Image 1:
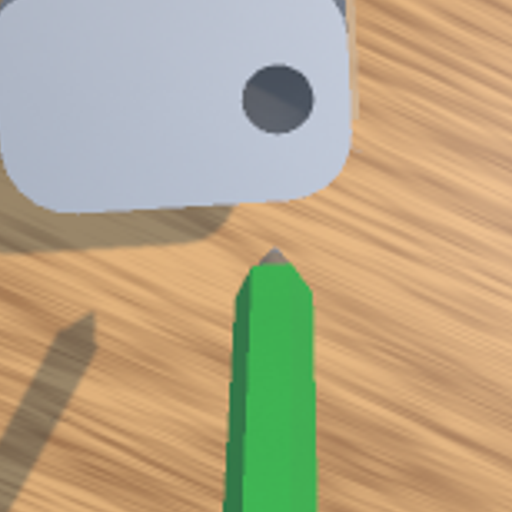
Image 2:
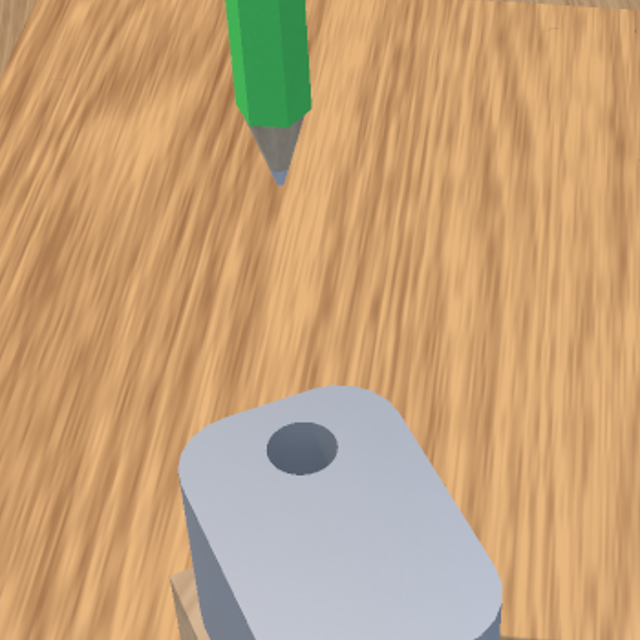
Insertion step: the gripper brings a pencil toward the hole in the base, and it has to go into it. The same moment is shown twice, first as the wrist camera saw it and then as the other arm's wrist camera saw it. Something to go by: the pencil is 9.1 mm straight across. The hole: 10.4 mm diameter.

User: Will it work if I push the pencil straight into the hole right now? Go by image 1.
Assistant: Yes. It's lined up and straight, so slide it straight in.
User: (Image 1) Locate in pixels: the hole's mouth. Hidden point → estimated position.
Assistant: (277, 99)
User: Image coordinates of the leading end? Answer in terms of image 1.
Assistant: (274, 250)
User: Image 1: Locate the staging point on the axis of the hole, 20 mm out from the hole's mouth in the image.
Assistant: (276, 155)
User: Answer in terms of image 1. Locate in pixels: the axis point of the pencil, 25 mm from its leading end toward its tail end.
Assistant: (273, 350)
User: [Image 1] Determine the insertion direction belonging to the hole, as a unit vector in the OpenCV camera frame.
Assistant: [0.03, -0.58, 0.81]
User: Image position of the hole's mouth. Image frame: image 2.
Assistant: (302, 448)
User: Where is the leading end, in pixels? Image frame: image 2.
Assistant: (280, 183)
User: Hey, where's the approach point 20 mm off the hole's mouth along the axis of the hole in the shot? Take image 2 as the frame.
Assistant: (295, 351)
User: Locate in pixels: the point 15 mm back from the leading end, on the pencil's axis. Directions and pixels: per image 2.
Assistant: (272, 84)
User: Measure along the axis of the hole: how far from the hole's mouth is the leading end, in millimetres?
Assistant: 49.7 mm
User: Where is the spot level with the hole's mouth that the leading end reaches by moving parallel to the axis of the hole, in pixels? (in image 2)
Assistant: (300, 448)
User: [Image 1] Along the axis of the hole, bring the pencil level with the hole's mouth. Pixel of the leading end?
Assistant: (277, 98)
